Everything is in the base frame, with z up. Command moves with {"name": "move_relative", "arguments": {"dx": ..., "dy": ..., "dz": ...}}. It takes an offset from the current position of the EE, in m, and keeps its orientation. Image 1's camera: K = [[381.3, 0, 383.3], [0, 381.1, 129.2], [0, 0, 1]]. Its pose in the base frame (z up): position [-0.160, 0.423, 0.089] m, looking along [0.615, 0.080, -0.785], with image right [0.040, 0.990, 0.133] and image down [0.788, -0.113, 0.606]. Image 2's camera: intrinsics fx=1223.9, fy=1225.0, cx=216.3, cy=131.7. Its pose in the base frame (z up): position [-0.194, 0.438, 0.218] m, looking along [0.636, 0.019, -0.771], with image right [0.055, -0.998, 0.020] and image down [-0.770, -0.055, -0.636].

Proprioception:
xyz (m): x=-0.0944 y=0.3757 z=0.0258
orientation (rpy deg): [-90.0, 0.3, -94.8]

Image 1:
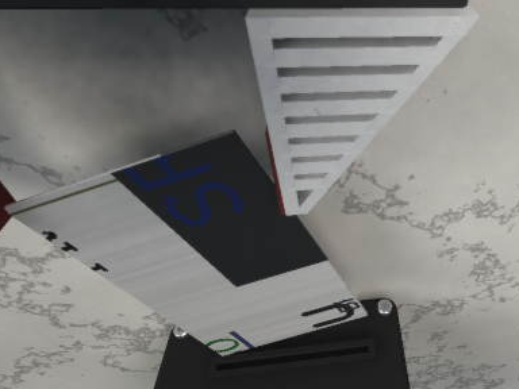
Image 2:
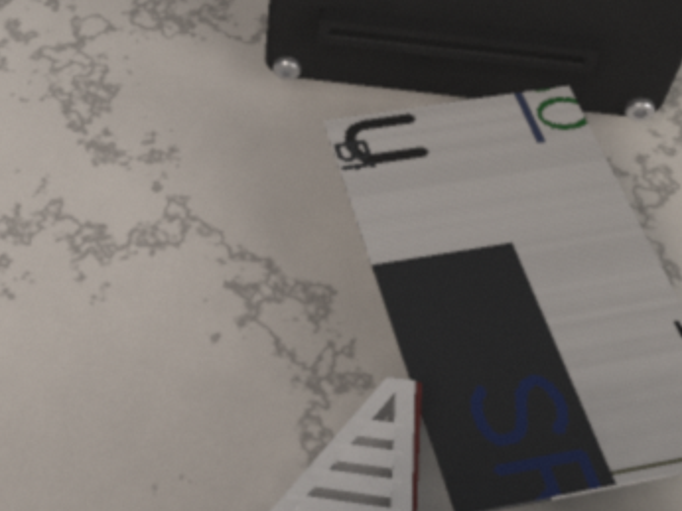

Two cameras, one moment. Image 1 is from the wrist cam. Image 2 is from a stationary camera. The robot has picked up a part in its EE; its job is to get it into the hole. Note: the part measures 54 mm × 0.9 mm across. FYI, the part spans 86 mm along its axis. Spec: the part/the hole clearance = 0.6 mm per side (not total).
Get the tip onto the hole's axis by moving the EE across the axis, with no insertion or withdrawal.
{"name": "move_relative", "arguments": {"dx": -0.0001, "dy": -0.0015, "dz": 0.0004}}
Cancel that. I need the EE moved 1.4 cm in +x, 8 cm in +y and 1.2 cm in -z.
{"name": "move_relative", "arguments": {"dx": 0.0140, "dy": 0.0800, "dz": -0.0120}}
